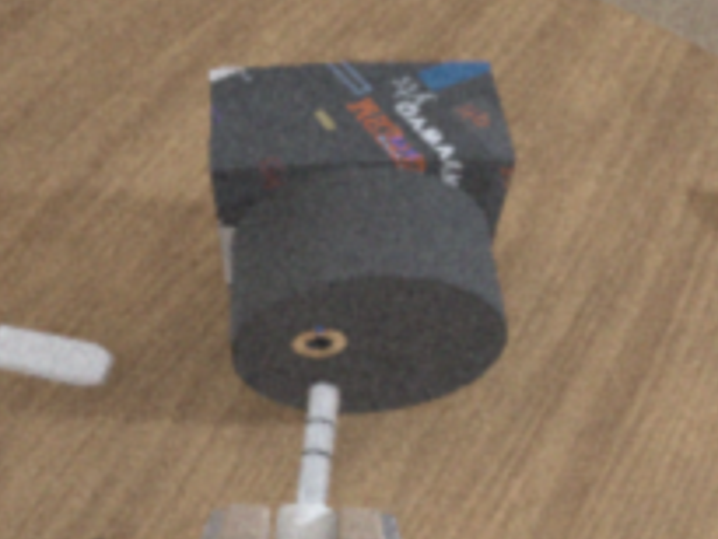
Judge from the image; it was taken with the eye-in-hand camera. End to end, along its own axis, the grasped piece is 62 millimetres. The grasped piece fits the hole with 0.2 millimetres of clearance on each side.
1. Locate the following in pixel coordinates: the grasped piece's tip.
x=324, y=388
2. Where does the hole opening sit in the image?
x=319, y=343
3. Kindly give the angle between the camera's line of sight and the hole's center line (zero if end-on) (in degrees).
60
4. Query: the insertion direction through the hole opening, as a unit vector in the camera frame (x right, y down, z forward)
[-0.07, -0.93, 0.35]
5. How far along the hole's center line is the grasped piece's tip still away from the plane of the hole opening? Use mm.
15.8 mm
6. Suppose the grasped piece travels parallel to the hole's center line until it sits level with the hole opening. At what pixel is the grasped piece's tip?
x=320, y=327
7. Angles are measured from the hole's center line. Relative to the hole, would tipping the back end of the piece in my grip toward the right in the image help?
Yes
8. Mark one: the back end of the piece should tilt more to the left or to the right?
right
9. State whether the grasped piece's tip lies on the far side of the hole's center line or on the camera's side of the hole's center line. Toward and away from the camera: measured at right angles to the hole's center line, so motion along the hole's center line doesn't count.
Camera's side
